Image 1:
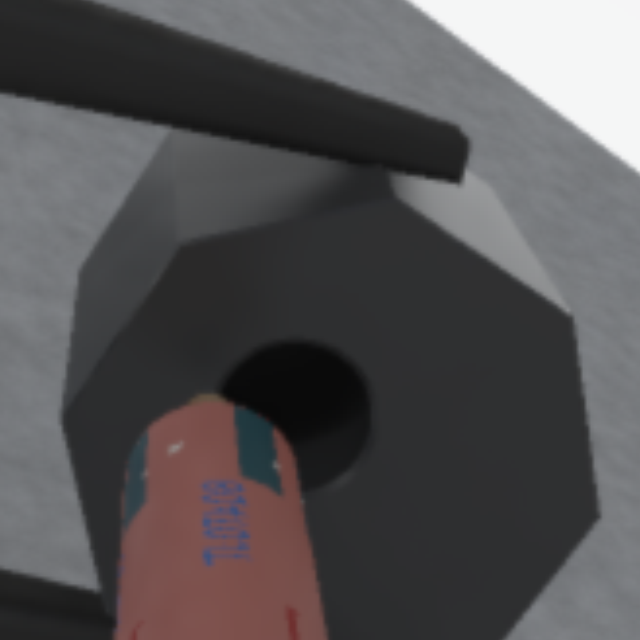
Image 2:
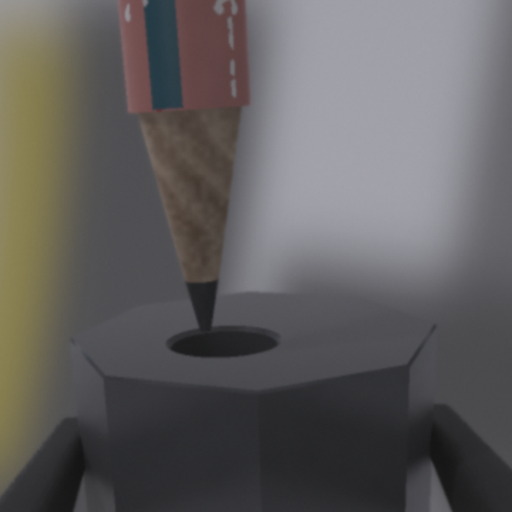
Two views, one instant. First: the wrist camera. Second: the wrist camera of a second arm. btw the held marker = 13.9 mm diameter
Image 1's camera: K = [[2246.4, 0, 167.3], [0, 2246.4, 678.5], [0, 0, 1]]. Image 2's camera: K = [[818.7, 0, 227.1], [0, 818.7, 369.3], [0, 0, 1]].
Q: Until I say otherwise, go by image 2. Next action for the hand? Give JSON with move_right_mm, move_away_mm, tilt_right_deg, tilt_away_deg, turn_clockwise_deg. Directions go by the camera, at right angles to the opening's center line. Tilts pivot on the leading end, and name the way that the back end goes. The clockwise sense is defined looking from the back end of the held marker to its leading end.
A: {"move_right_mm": 2.3, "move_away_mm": 8.6, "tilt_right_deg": 1, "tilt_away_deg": 0, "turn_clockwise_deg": 0}

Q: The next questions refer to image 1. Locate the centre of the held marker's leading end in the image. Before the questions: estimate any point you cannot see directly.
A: (206, 395)

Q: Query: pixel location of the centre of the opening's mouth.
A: (293, 421)

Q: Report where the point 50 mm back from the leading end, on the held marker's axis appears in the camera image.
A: (217, 594)

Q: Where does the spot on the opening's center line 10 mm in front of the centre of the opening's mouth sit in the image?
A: (299, 455)

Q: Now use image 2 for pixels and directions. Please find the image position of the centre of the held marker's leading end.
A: (205, 330)

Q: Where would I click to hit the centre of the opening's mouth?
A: (224, 340)

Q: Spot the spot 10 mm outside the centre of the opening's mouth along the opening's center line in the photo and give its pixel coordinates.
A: (220, 267)

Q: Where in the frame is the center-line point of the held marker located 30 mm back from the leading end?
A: (187, 72)

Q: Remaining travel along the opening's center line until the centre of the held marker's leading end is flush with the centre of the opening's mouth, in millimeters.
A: 4 mm

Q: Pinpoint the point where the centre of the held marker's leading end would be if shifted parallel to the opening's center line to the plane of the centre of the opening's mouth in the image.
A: (207, 360)

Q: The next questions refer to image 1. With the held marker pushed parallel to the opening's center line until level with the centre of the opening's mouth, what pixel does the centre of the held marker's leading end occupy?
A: (205, 383)

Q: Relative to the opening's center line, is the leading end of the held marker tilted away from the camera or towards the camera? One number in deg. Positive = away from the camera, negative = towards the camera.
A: 1
